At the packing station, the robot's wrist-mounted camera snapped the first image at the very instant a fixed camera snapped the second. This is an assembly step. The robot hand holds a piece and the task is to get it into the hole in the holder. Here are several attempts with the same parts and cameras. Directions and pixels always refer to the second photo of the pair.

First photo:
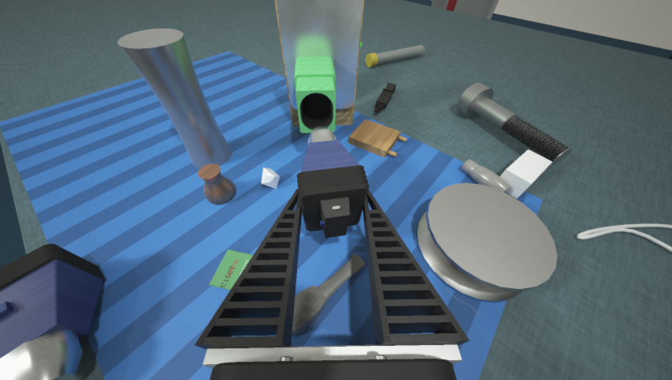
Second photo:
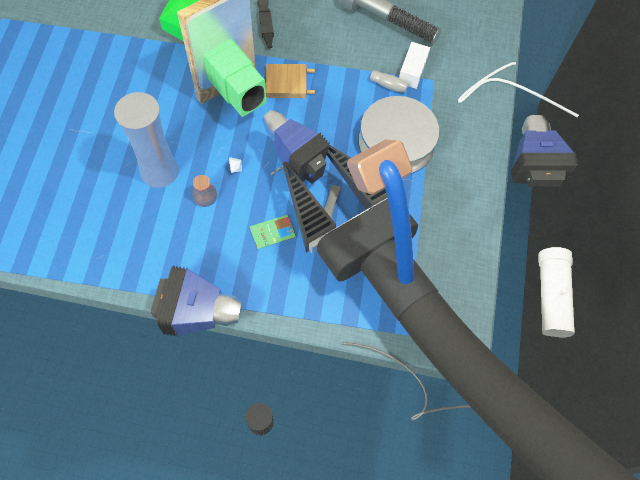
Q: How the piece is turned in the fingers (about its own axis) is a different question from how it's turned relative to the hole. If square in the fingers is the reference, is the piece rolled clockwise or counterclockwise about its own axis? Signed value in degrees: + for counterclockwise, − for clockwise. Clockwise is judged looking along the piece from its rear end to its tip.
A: -1

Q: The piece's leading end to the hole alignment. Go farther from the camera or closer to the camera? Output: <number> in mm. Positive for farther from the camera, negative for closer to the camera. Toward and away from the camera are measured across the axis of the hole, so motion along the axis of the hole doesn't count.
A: -5.7

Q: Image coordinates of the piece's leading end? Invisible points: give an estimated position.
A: [267, 116]

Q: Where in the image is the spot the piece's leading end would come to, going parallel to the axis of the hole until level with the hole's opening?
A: [254, 101]

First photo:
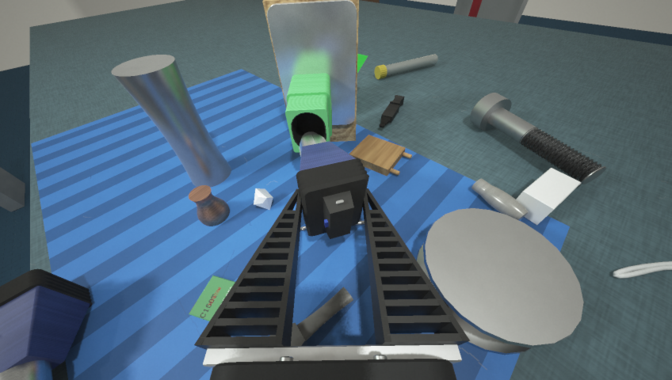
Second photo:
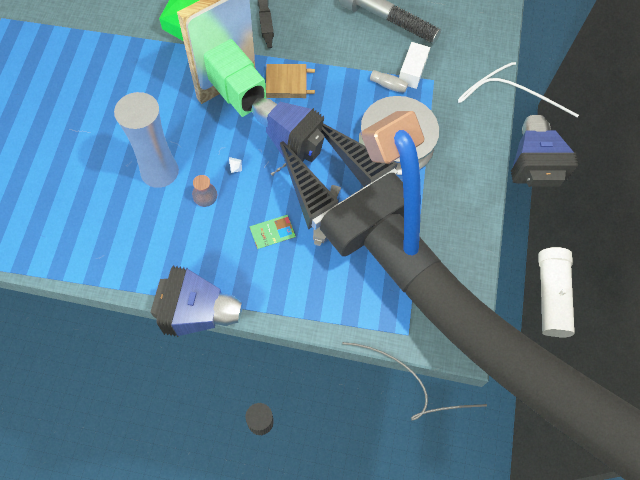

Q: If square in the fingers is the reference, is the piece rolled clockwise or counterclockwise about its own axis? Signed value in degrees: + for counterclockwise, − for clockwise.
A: -1

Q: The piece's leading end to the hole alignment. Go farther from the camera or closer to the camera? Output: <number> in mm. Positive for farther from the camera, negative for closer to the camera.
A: -5.2

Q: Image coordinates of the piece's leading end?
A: [256, 104]

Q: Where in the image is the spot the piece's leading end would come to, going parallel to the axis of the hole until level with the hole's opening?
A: [253, 101]

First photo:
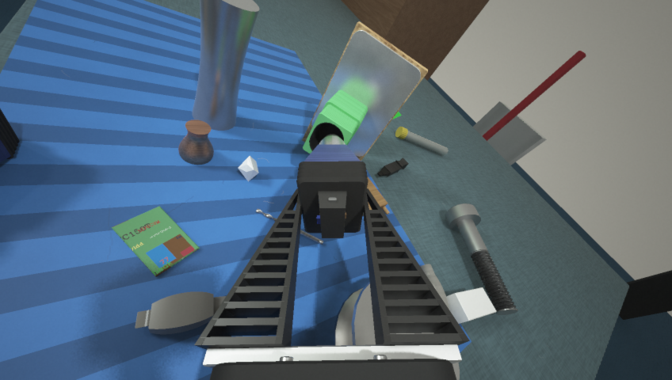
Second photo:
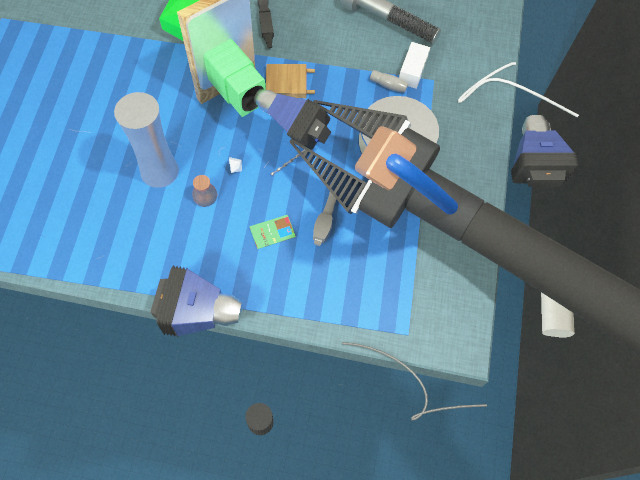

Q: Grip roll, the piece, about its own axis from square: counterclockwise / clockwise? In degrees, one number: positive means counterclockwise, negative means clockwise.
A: 0

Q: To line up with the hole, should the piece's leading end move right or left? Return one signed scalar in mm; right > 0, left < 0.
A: -6.2

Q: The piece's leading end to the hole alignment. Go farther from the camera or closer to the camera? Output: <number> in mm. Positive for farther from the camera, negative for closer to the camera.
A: 1.3

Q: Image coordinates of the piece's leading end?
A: [258, 96]

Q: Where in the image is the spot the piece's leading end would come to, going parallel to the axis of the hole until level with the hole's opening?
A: [257, 94]
